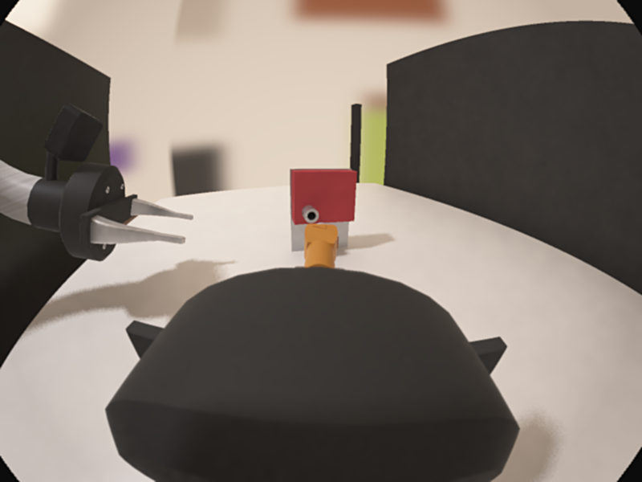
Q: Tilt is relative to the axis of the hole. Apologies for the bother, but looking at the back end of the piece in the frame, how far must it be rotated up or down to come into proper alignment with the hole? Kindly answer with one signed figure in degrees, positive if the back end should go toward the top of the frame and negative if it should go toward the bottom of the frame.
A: -2°
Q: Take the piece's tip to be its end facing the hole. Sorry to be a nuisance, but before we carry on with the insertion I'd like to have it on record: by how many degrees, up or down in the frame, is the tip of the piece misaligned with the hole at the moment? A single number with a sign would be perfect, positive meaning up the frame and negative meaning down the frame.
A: -2°
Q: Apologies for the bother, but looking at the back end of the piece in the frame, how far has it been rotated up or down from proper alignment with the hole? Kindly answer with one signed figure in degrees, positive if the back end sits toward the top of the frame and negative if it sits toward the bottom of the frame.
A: +2°
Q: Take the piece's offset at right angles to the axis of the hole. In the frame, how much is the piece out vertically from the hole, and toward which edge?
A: 3 mm, toward the top edge
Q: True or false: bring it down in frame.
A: True
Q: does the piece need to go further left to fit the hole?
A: no
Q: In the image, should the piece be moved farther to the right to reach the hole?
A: Yes
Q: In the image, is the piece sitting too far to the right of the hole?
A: No
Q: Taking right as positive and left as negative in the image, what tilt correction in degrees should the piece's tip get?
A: -15°
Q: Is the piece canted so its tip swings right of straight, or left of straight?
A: Right
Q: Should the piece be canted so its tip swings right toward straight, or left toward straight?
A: Left
